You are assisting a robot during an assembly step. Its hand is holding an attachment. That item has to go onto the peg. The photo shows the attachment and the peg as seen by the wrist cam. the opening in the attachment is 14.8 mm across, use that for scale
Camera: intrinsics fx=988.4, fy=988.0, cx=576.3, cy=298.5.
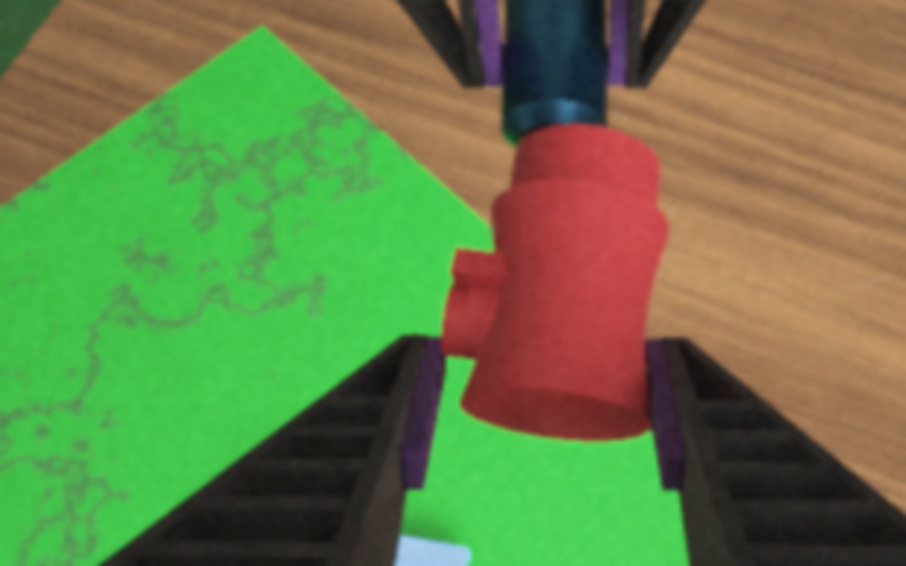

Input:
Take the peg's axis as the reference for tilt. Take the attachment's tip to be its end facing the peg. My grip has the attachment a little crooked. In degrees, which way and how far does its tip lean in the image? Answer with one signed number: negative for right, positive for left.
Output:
-7°

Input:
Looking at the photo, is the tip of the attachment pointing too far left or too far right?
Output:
It's pointing too far right.

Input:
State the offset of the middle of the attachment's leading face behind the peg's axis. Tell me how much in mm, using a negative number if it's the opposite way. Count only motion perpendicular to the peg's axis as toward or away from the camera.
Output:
-1

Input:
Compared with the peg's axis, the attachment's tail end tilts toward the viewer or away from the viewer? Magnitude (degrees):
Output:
0°
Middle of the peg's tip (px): (554, 143)
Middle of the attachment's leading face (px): (587, 162)
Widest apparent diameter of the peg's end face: 77 px
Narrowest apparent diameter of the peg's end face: 39 px
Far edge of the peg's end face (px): (554, 162)
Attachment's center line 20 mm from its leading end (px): (568, 311)
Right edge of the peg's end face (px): (592, 143)
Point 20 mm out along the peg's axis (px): (552, 290)
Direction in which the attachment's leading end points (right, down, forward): [0.12, -0.92, 0.36]
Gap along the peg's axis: 3 mm
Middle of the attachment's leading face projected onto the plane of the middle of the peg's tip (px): (587, 141)
